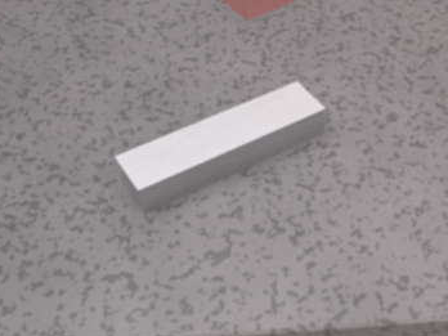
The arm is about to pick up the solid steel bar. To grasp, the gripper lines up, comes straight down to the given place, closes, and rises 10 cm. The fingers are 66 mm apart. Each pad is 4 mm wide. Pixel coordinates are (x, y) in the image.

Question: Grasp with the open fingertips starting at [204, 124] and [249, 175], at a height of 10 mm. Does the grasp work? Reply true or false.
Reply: true
